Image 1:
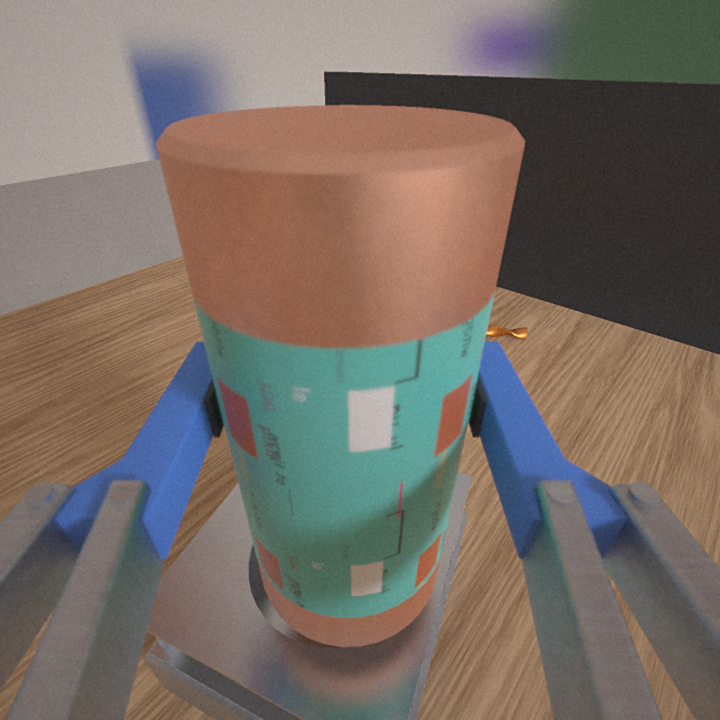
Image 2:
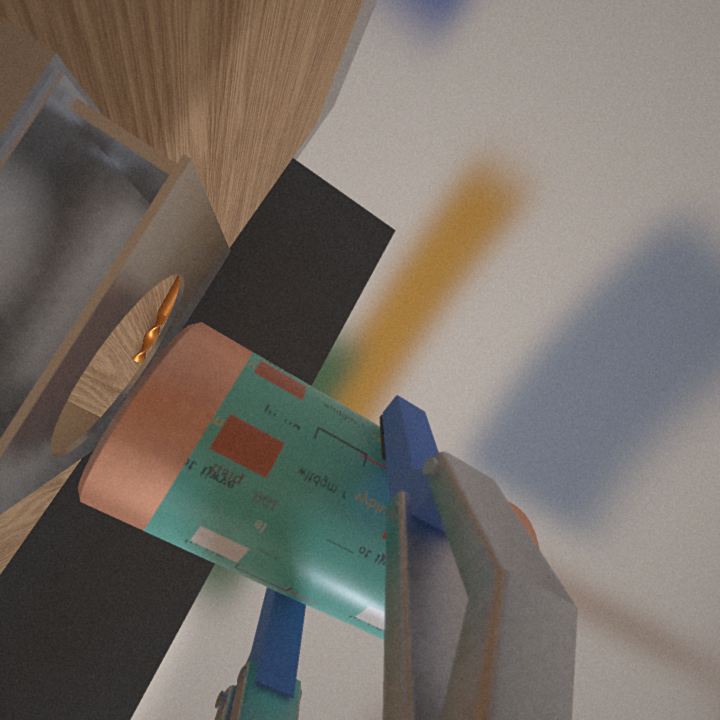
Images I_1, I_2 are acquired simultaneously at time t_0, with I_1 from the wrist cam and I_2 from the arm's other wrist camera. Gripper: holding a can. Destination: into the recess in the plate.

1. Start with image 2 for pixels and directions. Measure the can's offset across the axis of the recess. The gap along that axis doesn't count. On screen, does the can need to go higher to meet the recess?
Yes
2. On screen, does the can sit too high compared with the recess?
No
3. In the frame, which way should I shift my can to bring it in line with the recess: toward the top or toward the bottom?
top
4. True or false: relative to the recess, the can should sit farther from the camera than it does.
True
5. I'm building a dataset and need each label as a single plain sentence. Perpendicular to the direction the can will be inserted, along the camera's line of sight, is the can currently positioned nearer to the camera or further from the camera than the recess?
It is positioned nearer to the camera.
